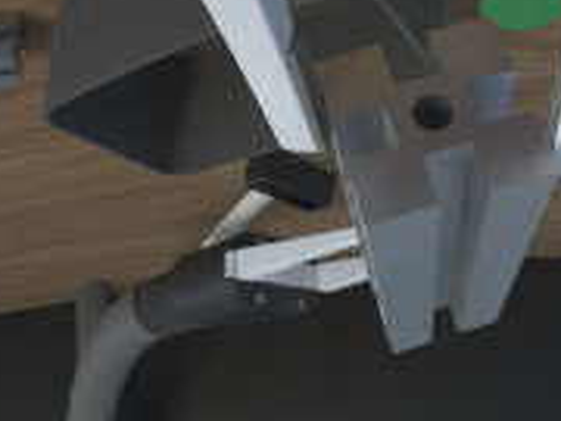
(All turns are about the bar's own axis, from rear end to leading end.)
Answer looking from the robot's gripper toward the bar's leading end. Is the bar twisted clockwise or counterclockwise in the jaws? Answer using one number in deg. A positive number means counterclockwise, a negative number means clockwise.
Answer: 25
